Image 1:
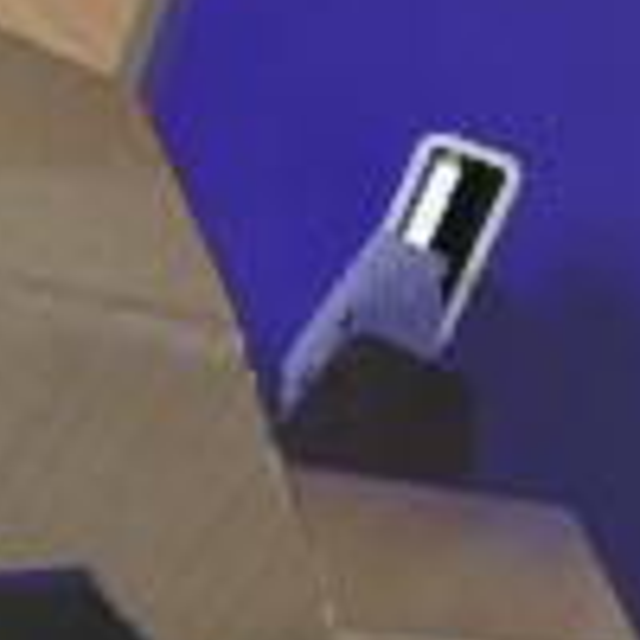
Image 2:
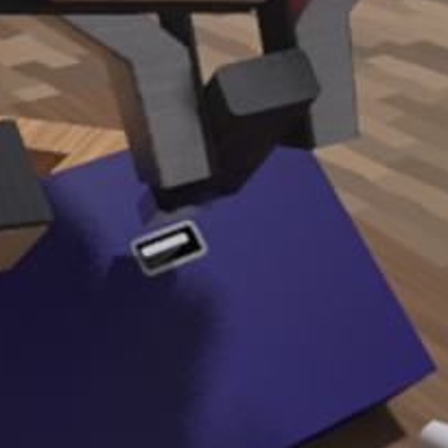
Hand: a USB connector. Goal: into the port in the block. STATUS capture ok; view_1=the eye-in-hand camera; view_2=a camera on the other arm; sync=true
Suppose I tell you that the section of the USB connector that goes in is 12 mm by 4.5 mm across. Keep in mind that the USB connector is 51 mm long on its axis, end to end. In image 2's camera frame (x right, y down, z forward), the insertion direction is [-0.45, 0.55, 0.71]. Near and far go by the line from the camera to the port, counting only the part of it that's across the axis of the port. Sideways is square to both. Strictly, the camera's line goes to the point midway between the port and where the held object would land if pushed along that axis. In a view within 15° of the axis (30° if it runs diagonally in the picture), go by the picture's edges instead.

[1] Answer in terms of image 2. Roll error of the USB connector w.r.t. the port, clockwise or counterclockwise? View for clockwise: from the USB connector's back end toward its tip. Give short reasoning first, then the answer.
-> Across its tip, its midline runs from (166, 196) to (175, 220)
Matched to the port, that would run from (165, 196) to (177, 219)
So it's rolled about 8° clockwise
Answer: clockwise

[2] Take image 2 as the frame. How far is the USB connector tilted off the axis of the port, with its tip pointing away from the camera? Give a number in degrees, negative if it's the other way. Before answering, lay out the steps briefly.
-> Tip at (171, 208)
50 mm back along its center line: (267, 83)
If it were straight, that would be at (320, 63)
The difference has a component of 47.2 px towards the camera
At about 4.89 px/mm, that's 47.2 / 4.89 = 9.7 mm
Its back end leans asin(9.7 / 50) = 11° that way, so its tip points away from the camera
Answer: 11

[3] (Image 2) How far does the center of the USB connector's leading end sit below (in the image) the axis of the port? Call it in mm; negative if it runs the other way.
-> -4.6
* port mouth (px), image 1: (434, 242)
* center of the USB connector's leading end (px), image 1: (364, 306)
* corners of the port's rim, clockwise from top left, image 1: (434, 142), (510, 170), (434, 337), (360, 312)
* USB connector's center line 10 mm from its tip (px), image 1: (354, 413)
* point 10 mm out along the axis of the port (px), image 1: (441, 314)
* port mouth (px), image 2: (169, 247)
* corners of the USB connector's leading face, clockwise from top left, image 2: (134, 204), (198, 187), (207, 211), (143, 228)
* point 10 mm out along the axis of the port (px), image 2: (195, 222)
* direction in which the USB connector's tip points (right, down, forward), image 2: [-0.28, 0.50, 0.82]
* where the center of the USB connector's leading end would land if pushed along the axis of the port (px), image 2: (149, 229)
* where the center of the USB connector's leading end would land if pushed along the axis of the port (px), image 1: (361, 245)

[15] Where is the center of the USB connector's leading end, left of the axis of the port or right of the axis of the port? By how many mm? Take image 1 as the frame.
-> left, 4.6 mm

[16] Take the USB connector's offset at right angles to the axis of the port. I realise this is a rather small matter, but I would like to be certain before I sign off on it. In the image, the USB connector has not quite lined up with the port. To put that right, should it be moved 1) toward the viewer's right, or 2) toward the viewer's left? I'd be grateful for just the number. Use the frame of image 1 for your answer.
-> 1
